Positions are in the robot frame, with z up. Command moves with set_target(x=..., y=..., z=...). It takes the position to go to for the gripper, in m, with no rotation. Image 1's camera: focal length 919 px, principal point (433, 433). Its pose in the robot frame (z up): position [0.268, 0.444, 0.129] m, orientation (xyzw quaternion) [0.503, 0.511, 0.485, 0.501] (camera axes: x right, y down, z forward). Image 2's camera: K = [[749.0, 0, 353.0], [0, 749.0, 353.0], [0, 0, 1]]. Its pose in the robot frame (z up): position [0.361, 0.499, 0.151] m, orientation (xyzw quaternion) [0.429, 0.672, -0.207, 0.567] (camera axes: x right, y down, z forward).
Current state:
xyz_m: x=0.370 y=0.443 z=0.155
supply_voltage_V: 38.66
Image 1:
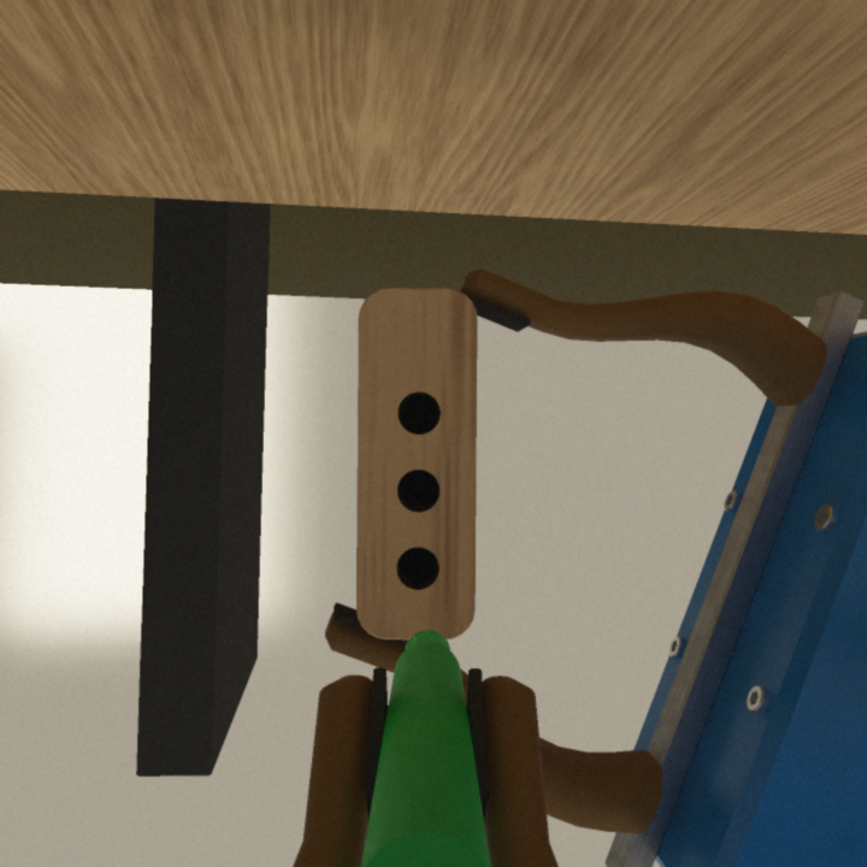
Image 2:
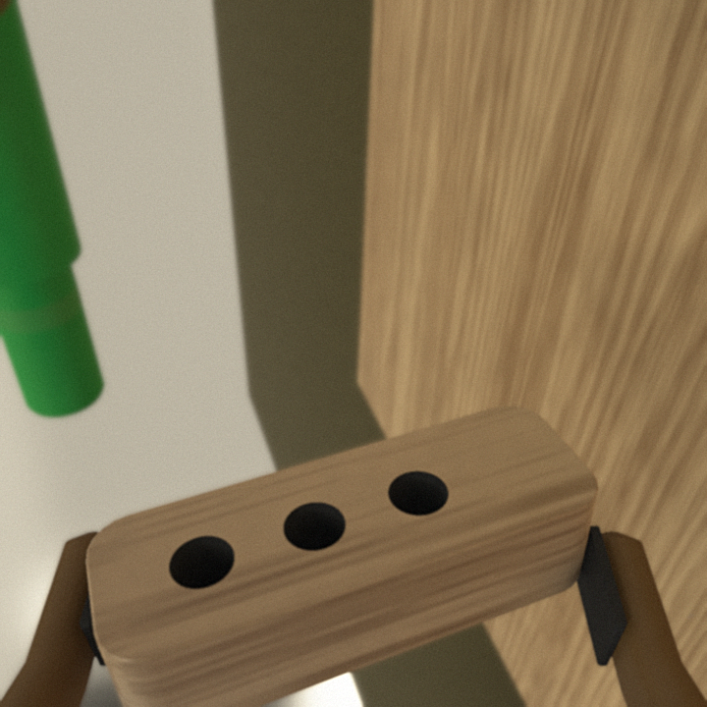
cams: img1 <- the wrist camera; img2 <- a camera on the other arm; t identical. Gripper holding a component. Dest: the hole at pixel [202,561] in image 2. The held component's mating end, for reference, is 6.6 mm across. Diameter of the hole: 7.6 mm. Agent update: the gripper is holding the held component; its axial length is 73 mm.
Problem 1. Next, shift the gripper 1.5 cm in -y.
set_target(x=0.370, y=0.428, z=0.155)
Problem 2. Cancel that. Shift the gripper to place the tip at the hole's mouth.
set_target(x=0.399, y=0.441, z=0.146)
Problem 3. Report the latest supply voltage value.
38.66 V
